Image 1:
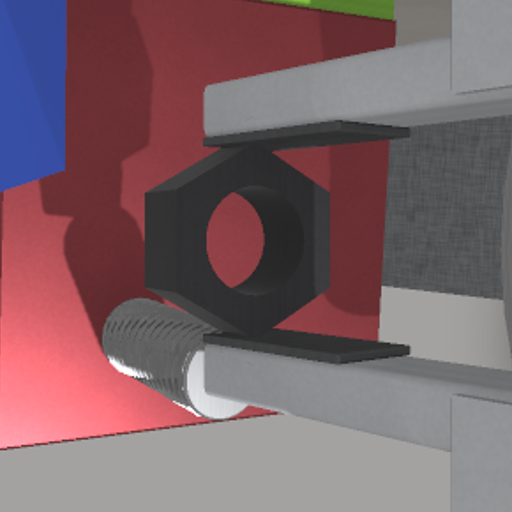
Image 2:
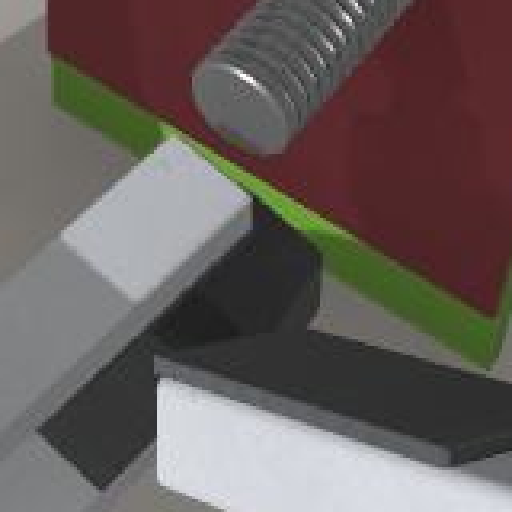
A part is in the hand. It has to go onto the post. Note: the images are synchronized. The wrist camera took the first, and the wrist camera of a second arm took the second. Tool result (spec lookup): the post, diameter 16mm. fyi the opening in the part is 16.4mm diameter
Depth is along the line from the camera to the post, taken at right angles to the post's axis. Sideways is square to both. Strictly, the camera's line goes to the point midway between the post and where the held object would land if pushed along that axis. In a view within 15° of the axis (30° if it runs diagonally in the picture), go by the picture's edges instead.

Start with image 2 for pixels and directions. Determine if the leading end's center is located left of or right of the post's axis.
right

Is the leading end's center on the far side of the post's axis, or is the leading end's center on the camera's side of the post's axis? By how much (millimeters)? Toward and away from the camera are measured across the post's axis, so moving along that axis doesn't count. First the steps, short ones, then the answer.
Image 2: leading end at (240, 237), post at (237, 111)
Image 1: leading end at (219, 239), post at (225, 376)
Let g be the gap along the axis, d the offset away from image 2's camera, and s the offset to the right in image 2
s ≈ 11.5 mm
In image 2 it looks 12.3 mm out along the axis: 0.85 g + 0.52 d - 0.01 s = 12.3
In image 1 it looks -19.5 mm across the axis (down is positive): -1.0 d + 0.09 s = -19.5
Solving: g = 2.0 mm, d = 20.5 mm
=> 20.5 mm to the far side

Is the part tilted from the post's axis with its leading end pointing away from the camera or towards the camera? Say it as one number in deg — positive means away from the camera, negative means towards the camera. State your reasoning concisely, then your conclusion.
If it were straight, the part would be seen about 61° from end-on
It's seen about 65° from end-on
Its tail end leans 65 - 61 = 4° away from the camera, so its leading end points towards the camera
=> -4

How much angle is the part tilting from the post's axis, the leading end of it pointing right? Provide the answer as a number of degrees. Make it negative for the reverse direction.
-7
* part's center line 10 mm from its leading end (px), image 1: (245, 240)
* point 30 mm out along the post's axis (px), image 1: (330, 425)
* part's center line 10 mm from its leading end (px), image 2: (203, 294)
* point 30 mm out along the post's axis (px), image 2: (93, 268)
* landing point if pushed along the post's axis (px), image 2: (248, 228)
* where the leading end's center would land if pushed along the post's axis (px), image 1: (213, 238)
